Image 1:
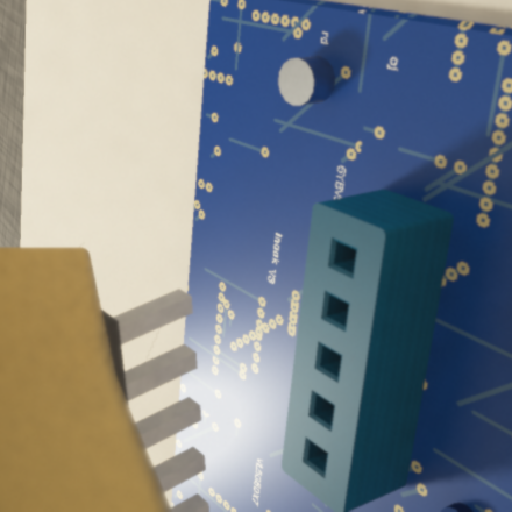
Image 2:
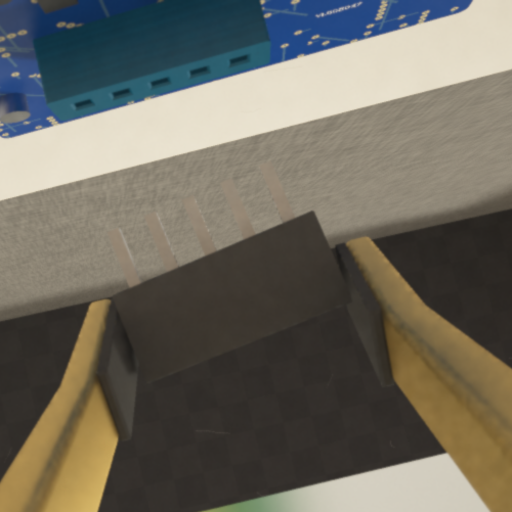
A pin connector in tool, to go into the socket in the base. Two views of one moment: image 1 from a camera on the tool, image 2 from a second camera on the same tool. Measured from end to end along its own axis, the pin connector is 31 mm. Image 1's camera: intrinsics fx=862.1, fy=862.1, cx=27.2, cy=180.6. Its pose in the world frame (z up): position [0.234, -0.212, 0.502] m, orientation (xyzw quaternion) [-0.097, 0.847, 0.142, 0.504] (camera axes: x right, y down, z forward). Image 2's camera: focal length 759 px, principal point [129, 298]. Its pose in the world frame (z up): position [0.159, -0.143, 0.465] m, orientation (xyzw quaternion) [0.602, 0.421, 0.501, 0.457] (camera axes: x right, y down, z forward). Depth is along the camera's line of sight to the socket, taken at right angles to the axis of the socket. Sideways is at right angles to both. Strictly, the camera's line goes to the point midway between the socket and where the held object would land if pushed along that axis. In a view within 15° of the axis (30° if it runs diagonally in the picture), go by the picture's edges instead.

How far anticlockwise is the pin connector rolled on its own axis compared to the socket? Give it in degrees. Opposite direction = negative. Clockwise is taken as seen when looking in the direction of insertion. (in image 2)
+1
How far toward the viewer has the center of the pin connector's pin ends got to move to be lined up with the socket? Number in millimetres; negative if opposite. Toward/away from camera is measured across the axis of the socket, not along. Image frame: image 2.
-0.2
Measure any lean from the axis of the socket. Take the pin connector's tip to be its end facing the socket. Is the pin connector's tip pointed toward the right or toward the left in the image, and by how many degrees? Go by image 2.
Toward the left, 9°
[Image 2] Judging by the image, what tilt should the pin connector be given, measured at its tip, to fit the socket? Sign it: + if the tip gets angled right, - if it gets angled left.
9°
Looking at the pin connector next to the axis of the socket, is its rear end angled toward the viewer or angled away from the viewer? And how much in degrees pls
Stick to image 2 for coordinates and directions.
0 deg
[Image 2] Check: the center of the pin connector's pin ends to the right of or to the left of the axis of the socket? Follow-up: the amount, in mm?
0.3 mm right
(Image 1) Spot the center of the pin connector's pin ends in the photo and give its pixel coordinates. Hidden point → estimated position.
[195, 408]
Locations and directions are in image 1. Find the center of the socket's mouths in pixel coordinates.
[328, 361]
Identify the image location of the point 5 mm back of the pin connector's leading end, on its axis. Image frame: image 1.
[164, 424]
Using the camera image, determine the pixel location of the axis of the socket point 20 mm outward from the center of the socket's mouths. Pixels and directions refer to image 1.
[217, 398]
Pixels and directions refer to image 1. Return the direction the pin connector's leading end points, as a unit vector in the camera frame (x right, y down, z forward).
[0.87, -0.29, 0.39]
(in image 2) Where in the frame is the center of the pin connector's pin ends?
[188, 198]
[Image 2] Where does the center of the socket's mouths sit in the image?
[159, 83]
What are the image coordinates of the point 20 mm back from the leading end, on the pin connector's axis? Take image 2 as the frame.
[227, 292]
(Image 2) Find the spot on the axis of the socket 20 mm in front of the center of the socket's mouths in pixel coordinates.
[182, 180]
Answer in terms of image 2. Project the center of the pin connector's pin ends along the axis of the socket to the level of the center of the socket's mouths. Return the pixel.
[161, 82]
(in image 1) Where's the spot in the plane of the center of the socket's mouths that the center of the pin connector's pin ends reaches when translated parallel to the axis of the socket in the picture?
[328, 364]
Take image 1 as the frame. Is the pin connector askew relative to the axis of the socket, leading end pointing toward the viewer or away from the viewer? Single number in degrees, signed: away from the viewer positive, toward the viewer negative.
-6
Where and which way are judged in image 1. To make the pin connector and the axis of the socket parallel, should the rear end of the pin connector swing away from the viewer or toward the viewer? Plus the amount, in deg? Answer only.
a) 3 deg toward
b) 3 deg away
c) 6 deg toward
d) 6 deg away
c
